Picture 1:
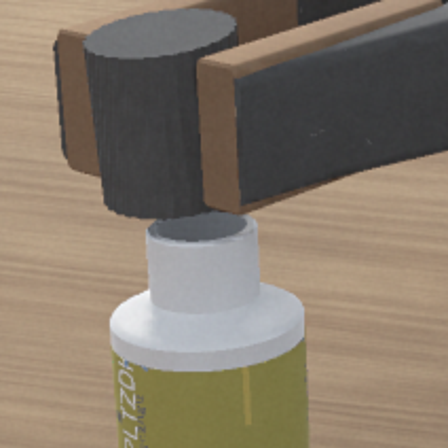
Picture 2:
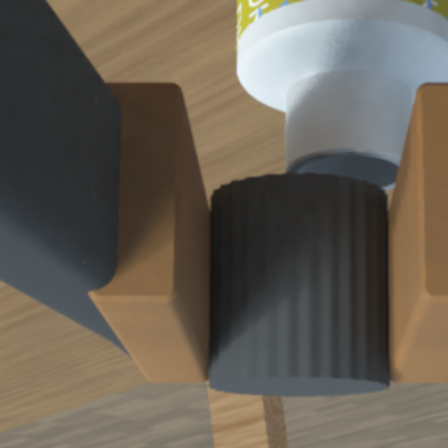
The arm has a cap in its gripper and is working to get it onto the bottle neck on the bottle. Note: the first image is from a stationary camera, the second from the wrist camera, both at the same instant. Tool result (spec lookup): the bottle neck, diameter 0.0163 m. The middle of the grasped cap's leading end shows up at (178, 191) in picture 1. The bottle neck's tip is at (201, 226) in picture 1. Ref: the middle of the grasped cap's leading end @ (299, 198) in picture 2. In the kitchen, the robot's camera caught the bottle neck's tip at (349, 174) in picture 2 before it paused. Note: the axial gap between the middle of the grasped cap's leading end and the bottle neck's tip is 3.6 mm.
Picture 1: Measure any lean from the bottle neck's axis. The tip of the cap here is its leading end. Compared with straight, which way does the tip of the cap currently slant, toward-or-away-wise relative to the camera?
Away from the camera
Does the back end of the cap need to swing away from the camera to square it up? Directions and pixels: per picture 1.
Yes
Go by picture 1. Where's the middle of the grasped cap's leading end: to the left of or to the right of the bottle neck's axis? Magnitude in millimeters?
Left, 3 mm
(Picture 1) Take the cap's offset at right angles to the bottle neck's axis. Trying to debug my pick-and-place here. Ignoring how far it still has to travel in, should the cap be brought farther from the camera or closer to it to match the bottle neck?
Closer
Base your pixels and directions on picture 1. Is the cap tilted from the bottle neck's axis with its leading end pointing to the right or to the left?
Right
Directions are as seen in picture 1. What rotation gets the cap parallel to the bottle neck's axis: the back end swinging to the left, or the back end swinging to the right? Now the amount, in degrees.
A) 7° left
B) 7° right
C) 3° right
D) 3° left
C
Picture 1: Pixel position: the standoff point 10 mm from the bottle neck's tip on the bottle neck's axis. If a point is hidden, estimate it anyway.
(197, 159)
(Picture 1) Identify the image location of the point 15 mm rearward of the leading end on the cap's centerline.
(166, 92)
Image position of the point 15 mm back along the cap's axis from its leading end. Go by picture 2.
(299, 316)
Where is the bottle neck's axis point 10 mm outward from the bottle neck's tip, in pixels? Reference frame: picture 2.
(350, 250)
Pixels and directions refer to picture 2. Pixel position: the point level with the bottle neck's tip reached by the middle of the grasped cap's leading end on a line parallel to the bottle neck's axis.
(299, 170)
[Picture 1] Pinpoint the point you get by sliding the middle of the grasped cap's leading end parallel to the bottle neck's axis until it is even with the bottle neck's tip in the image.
(179, 215)
